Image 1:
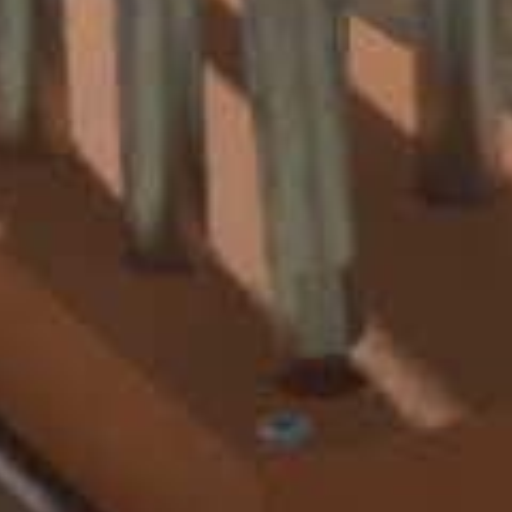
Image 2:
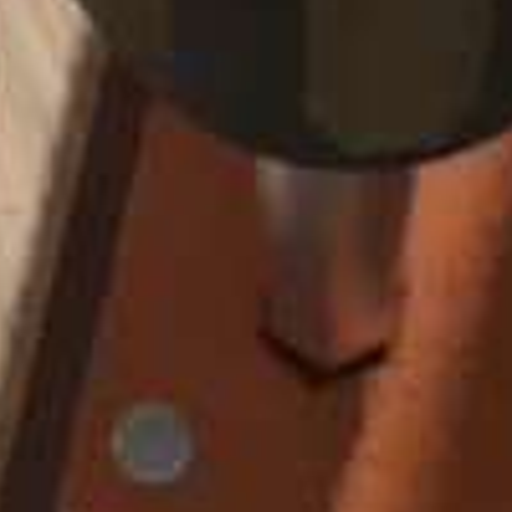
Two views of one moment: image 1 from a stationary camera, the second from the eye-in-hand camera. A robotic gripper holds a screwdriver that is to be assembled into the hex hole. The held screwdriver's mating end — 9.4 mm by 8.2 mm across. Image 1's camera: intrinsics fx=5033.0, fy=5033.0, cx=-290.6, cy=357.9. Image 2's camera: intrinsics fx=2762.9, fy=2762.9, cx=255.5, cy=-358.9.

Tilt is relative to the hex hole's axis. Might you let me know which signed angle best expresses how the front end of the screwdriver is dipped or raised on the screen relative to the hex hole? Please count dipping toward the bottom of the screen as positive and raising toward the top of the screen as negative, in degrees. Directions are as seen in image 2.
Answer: +4°

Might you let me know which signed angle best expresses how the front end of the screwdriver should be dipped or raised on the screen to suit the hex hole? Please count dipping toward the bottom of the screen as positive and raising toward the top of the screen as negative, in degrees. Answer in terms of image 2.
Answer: -4°

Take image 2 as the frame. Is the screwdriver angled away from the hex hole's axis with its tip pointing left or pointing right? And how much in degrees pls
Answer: Right, 1 deg

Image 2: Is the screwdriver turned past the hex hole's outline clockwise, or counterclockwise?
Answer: counterclockwise

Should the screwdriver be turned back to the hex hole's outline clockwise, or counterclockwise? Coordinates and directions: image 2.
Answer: clockwise

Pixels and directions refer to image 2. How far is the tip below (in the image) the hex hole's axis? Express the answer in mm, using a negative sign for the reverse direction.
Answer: 0.0
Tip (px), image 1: (320, 346)
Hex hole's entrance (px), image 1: (321, 376)
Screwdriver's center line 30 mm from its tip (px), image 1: (293, 67)
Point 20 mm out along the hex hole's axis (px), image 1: (315, 196)
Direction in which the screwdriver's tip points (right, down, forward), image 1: [0.13, 0.93, 0.35]
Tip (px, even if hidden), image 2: (330, 302)
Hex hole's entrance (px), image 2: (329, 312)
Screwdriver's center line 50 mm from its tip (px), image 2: (345, 36)
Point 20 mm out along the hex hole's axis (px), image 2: (338, 249)
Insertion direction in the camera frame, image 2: [0.00, 0.42, 0.91]
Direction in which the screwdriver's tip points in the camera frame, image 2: [0.01, 0.49, 0.87]
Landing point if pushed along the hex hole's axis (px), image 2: (329, 312)
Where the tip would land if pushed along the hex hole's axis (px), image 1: (321, 376)

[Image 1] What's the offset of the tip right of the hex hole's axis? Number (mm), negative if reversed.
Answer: 0.0

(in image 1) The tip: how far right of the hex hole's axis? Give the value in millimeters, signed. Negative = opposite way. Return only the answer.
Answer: 0.0
